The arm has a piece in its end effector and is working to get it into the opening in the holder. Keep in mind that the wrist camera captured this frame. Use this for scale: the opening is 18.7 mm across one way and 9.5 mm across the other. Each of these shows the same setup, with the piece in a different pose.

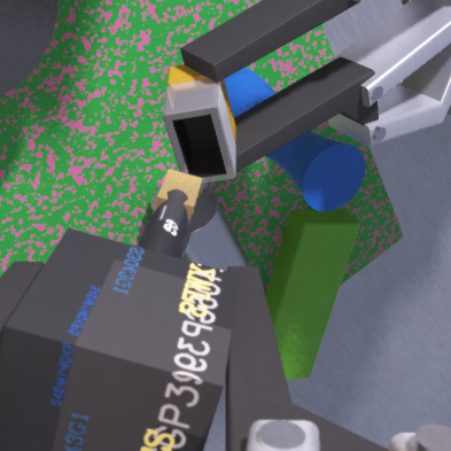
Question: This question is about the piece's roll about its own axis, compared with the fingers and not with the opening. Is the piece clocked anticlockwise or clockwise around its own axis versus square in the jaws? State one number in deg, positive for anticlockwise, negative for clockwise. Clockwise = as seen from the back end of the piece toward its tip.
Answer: -13
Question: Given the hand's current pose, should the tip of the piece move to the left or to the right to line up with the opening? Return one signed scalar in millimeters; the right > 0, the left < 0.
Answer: 4
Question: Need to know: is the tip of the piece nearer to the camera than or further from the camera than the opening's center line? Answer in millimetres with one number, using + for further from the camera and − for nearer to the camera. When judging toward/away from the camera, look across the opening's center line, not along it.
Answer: -3
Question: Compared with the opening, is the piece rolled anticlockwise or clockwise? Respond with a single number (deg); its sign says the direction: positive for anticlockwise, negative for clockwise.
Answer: -25
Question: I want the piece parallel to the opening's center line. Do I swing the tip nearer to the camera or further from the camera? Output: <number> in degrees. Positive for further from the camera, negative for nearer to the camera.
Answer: -16
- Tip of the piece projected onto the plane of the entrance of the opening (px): [183, 137]

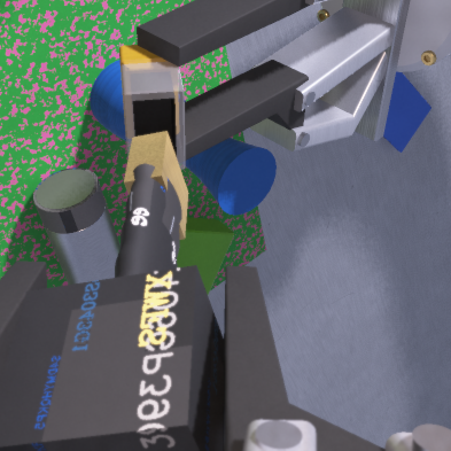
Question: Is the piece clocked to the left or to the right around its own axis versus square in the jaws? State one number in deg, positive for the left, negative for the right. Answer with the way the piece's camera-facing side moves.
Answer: 14
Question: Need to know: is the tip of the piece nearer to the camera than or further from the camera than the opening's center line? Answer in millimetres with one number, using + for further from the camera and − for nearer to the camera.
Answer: -4
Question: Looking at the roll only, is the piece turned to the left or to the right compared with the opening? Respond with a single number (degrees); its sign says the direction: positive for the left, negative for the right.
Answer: 14
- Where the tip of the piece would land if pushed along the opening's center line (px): [155, 118]

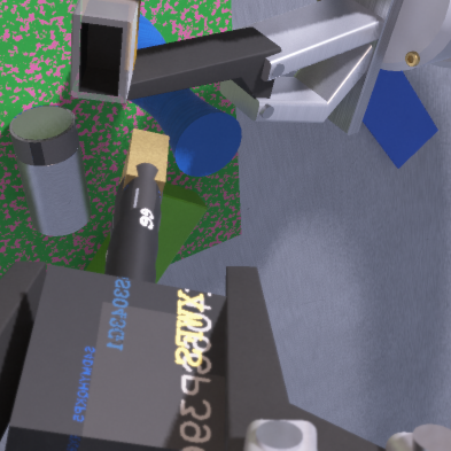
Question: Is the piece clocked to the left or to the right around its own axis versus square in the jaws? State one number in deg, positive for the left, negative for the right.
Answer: -15
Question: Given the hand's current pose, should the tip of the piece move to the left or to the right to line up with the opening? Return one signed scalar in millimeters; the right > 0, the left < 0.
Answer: -14
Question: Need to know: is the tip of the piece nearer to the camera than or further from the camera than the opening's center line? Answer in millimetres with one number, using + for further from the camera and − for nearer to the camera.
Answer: 4
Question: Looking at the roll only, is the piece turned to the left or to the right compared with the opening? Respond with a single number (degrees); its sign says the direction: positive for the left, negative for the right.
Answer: -7
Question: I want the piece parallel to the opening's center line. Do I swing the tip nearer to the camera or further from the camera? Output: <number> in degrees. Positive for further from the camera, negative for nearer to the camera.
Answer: 0
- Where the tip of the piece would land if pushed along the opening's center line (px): [155, 89]

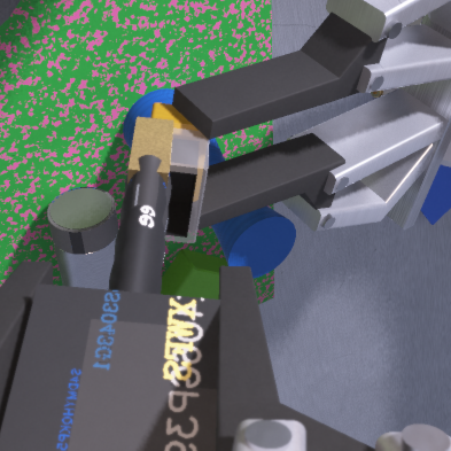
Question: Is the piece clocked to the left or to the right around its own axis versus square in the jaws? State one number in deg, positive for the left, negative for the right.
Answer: -6
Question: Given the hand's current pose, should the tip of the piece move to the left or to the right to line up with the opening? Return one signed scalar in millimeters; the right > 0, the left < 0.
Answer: 5
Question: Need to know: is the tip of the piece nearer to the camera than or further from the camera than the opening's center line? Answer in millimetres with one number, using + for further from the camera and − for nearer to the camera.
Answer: -16
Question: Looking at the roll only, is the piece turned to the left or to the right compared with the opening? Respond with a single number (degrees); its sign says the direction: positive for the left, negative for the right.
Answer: 2
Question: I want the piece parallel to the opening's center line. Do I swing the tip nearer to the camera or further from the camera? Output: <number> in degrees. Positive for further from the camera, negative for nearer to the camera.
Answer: 7
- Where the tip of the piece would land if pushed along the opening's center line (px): [154, 143]

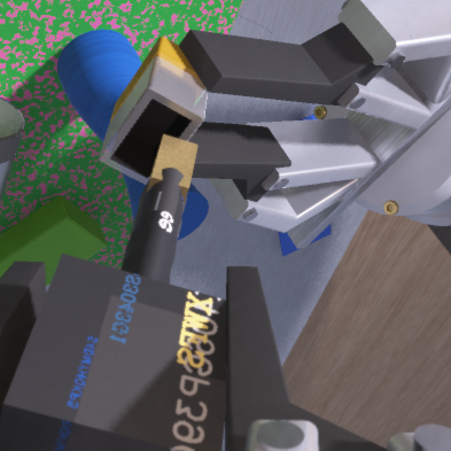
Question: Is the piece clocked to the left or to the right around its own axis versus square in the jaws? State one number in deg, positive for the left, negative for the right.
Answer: -16
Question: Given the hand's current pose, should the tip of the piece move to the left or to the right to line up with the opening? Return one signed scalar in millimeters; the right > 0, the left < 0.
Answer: -5
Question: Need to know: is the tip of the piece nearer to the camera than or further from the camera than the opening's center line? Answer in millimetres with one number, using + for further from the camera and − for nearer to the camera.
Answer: 3
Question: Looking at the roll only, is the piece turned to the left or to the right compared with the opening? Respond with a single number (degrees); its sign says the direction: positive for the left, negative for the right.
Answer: 16
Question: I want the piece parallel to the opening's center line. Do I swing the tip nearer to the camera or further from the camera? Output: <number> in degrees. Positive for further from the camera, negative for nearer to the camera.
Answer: 0
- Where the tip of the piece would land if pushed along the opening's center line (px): [173, 156]

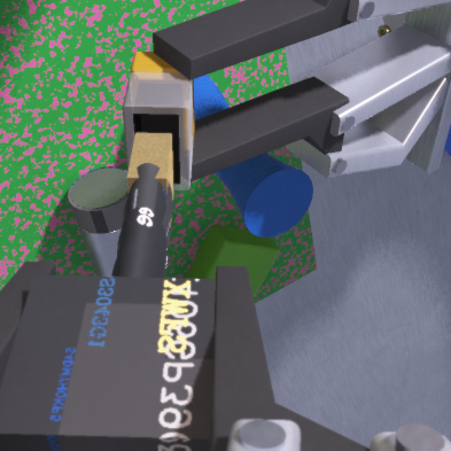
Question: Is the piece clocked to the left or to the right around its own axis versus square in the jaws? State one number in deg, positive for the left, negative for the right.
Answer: 0
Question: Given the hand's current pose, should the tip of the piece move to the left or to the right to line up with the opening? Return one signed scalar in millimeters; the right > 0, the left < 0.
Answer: 0
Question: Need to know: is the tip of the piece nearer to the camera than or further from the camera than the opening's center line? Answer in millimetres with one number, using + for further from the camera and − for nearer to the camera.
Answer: 0
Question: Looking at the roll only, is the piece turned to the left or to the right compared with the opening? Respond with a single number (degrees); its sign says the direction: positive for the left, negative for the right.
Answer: 0
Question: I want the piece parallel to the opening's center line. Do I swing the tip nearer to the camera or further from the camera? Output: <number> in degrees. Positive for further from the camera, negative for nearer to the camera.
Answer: 0
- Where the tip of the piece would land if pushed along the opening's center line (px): [157, 150]

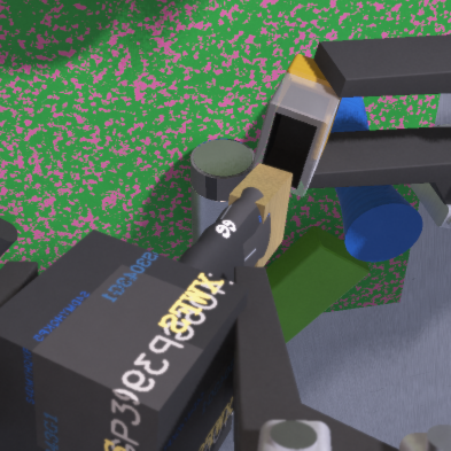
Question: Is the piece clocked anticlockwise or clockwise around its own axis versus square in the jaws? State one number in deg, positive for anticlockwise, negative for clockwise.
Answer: -4
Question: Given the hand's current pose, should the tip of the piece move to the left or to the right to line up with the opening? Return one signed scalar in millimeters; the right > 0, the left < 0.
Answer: -2
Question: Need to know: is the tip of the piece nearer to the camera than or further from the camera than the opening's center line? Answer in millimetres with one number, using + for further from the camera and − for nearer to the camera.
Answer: 1
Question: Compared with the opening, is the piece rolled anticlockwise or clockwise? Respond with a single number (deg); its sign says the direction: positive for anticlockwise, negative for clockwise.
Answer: 9
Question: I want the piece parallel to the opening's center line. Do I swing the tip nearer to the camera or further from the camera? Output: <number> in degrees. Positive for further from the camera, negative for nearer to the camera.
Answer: -8
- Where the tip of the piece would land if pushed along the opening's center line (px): [291, 159]

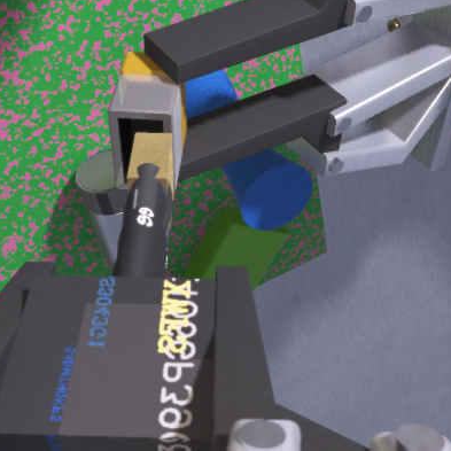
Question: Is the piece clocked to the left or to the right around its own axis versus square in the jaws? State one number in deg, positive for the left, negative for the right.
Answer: 0
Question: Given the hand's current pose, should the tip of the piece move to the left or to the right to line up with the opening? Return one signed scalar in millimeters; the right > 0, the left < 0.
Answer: -3
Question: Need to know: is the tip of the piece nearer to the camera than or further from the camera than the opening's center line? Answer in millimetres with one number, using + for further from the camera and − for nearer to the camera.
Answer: -2
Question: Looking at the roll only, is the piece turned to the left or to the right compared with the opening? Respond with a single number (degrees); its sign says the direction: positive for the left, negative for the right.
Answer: 0
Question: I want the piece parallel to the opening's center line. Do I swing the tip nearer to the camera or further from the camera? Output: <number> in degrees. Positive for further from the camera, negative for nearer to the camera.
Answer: -4
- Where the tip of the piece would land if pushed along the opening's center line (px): [158, 148]
